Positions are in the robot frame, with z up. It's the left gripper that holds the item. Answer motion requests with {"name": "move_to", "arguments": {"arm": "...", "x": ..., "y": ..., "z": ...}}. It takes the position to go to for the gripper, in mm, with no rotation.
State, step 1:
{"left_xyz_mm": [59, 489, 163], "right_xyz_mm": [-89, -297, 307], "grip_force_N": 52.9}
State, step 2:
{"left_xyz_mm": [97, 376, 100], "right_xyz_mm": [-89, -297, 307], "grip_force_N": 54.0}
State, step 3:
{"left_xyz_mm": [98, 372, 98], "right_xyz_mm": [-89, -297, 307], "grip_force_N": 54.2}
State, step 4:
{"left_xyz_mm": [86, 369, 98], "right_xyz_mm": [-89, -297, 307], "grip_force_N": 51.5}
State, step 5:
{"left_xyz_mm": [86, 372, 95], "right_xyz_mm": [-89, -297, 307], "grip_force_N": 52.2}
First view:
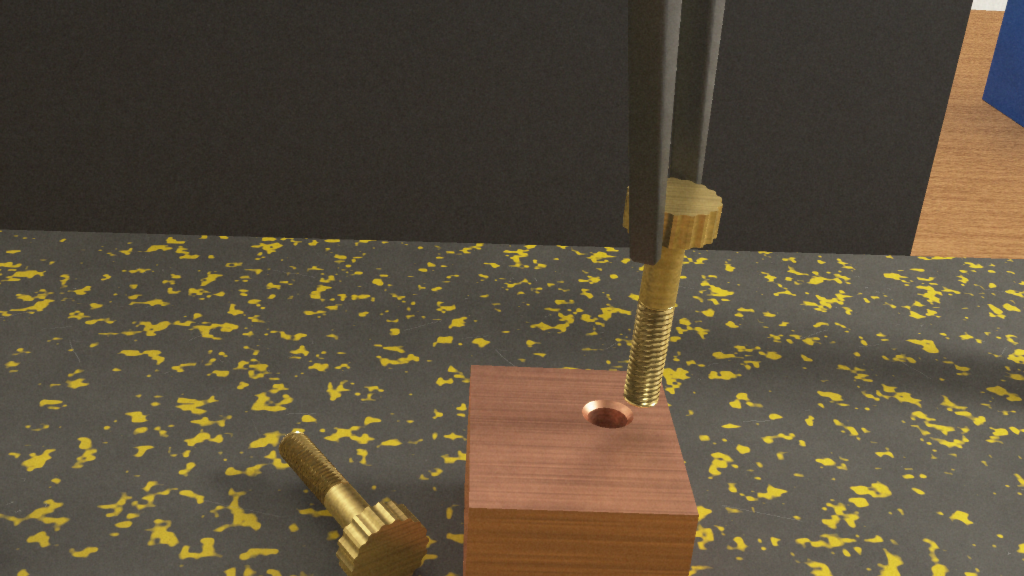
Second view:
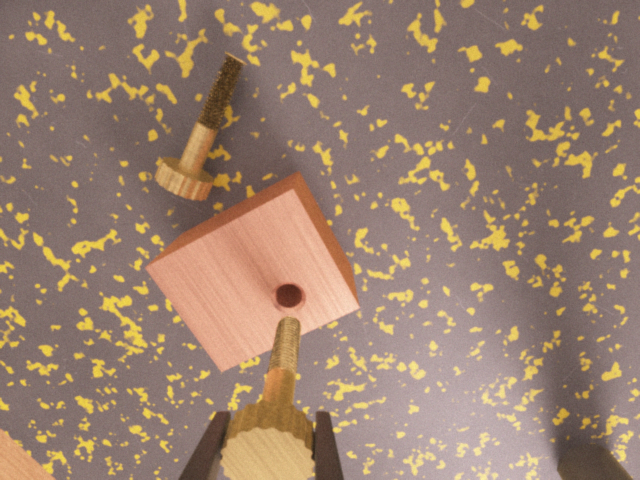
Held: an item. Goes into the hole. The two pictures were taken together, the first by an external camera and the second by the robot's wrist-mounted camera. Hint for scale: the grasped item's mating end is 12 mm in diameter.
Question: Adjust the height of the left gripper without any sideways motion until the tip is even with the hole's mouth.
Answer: {"name": "move_to", "arguments": {"arm": "left", "x": 86, "y": 372, "z": 86}}
